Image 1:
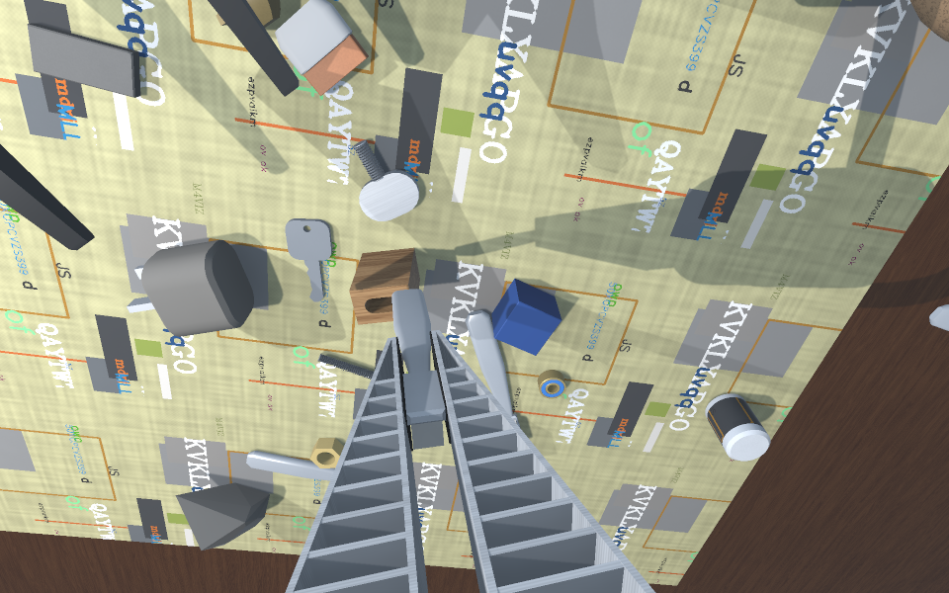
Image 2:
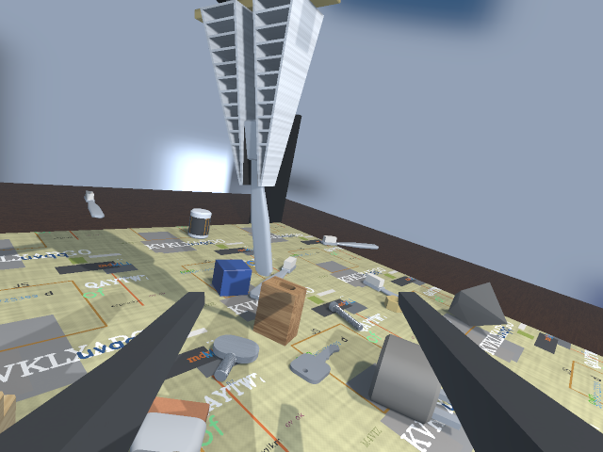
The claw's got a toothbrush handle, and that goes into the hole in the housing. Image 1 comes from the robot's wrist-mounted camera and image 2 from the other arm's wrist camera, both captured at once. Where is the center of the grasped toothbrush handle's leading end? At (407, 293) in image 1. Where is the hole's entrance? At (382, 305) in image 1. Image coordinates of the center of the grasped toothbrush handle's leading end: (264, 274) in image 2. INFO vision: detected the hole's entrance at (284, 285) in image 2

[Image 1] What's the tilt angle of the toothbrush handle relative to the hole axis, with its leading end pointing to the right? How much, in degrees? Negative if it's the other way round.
-5.1

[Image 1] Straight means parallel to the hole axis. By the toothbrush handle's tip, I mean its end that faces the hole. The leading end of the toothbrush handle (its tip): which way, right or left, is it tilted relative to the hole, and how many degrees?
Left, 5.1°

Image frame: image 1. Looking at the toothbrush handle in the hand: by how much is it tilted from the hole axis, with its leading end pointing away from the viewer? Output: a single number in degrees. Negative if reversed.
13.5

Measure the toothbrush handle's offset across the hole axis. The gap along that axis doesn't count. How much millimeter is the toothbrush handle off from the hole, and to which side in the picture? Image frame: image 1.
10.6 mm to the right

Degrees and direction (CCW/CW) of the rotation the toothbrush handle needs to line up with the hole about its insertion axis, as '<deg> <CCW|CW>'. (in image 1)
4.6 CCW

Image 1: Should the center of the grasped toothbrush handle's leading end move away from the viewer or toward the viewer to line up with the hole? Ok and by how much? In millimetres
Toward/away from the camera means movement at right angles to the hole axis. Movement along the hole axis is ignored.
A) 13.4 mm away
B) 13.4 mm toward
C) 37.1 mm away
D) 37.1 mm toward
A

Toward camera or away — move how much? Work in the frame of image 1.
13.4 mm away from the camera.

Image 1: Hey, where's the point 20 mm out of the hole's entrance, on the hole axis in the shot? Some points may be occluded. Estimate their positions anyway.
(377, 327)

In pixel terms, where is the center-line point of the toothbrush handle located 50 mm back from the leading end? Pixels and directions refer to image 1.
(413, 333)

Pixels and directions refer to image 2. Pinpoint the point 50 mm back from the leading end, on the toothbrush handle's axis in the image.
(259, 211)

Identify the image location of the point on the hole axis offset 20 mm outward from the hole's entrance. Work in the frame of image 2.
(289, 261)

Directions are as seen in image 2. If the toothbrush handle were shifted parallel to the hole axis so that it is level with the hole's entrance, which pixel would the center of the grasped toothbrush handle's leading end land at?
(262, 282)

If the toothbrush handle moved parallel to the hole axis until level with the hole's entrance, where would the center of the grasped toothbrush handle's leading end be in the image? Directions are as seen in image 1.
(408, 286)
